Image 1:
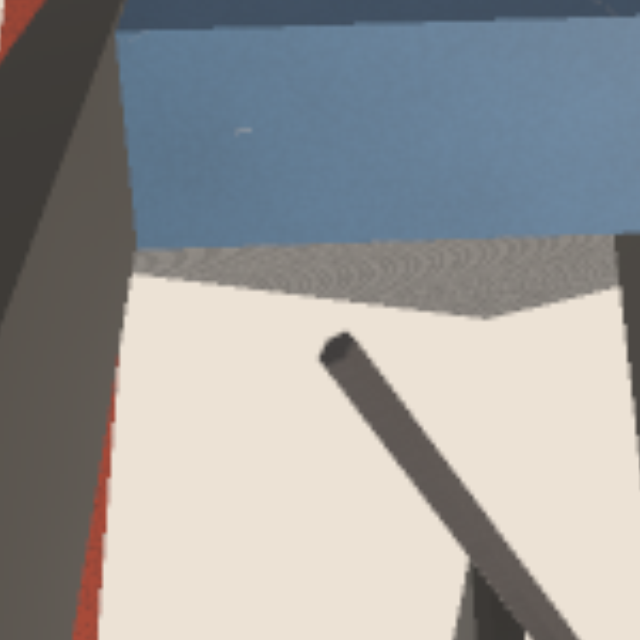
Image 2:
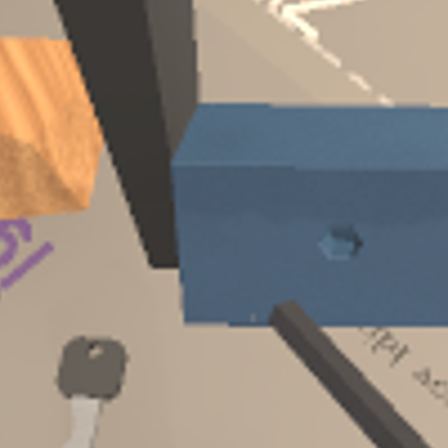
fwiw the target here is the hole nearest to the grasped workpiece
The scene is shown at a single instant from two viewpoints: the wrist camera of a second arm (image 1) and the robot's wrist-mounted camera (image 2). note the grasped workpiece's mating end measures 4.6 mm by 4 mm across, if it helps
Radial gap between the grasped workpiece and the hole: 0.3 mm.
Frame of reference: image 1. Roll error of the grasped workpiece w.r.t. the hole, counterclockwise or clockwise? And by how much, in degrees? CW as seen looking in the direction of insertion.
Unclear from this view: probably between 30 deg clockwise and 4 deg counterclockwise. I'd look again from closer, or from another side.
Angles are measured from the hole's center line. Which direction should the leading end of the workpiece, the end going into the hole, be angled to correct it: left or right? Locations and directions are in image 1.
right
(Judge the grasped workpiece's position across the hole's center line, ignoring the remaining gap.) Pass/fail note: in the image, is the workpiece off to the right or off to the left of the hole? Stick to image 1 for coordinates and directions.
Off to the left
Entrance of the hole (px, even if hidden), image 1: x=379, y=167
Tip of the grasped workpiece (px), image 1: x=335, y=347
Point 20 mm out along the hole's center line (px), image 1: x=384, y=335
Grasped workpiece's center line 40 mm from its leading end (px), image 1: x=524, y=597
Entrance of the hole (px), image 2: x=341, y=243
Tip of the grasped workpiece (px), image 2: x=284, y=316
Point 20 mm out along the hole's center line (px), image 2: x=328, y=317
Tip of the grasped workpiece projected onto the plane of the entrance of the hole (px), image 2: x=302, y=238
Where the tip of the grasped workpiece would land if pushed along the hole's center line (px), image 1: x=327, y=173
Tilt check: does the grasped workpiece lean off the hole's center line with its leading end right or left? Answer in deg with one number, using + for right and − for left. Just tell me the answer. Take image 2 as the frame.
-28
